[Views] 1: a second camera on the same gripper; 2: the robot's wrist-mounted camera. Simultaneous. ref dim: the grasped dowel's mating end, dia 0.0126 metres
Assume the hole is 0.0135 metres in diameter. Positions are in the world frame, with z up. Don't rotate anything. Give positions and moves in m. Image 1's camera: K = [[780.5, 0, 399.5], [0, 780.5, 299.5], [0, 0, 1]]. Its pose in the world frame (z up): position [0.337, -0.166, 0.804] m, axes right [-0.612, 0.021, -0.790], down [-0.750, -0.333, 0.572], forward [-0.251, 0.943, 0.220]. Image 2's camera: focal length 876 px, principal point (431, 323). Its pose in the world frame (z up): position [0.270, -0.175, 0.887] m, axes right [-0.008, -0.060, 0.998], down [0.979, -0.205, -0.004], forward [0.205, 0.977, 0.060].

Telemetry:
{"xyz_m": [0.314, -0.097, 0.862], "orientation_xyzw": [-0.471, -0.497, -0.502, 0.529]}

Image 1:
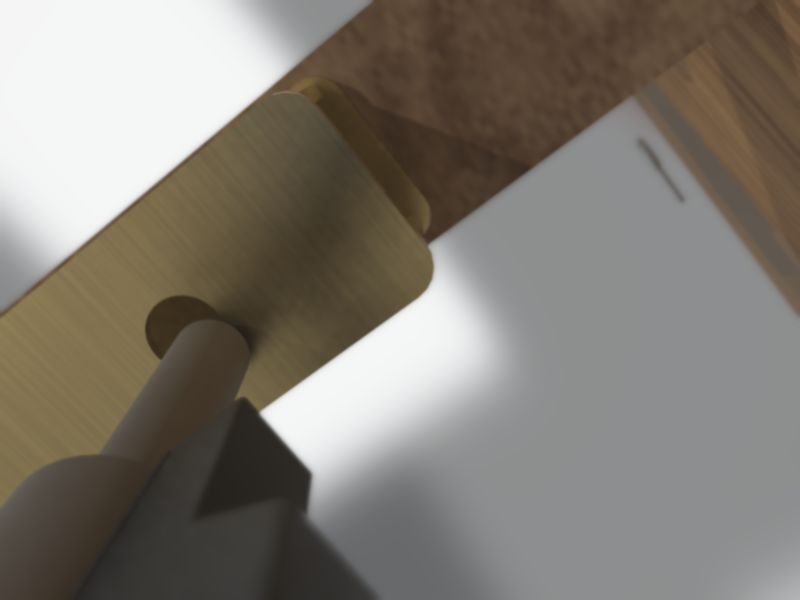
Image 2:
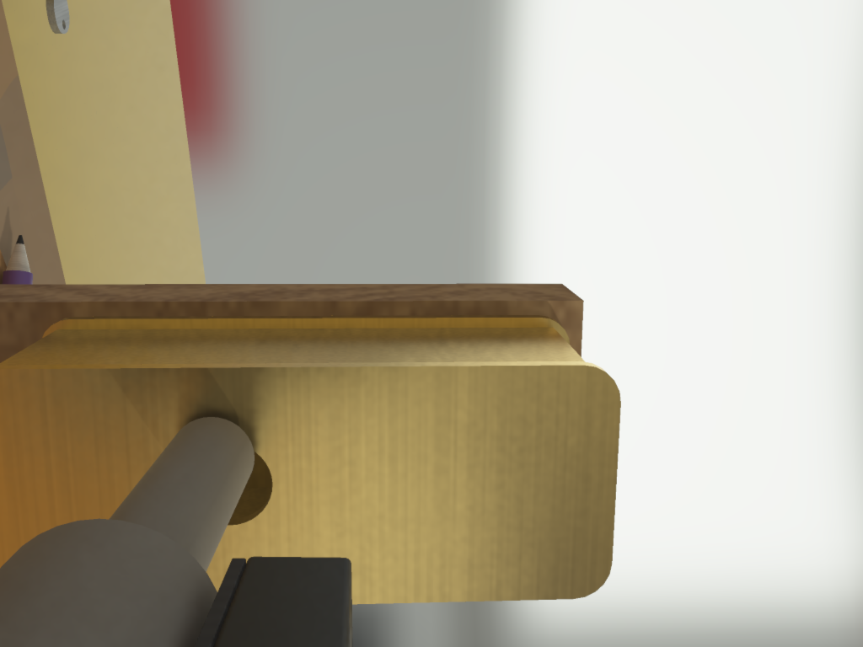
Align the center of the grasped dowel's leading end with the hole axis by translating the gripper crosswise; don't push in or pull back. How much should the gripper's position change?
[0.005, 0.000, 0.002]
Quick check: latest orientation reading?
[-0.471, -0.497, -0.502, 0.529]
